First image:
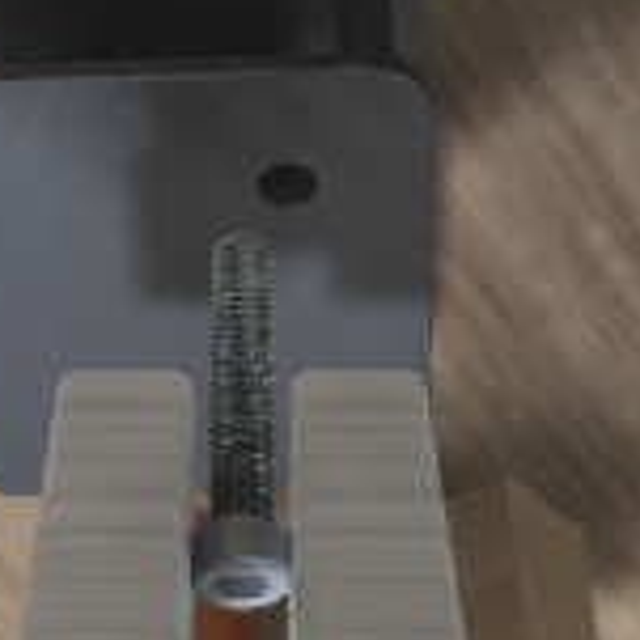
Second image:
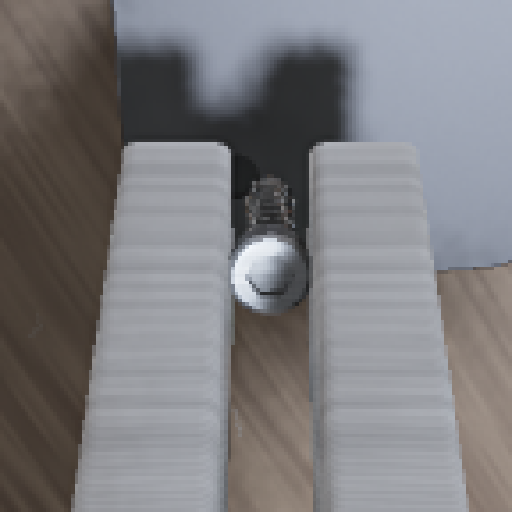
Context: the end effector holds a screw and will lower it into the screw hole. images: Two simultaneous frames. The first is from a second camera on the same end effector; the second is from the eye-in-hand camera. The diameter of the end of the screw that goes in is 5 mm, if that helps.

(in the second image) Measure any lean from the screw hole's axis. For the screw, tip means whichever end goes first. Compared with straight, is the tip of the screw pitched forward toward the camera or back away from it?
The tip is pitched back away from the camera.
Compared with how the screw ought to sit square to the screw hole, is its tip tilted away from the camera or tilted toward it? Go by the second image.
Away from the camera
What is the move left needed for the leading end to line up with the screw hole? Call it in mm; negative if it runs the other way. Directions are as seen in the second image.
4
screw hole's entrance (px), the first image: (287, 185)
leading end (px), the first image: (241, 251)
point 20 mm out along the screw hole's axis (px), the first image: (291, 369)
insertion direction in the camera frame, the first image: [0.00, -0.70, 0.72]
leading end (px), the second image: (269, 197)
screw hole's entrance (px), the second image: (235, 176)
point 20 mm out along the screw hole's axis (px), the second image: (231, 234)
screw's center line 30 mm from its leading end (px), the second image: (270, 274)
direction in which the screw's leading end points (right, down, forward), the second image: [0.00, -0.06, 1.00]
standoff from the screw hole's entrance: 8 mm
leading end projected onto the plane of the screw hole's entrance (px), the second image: (269, 176)
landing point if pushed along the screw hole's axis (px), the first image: (241, 185)
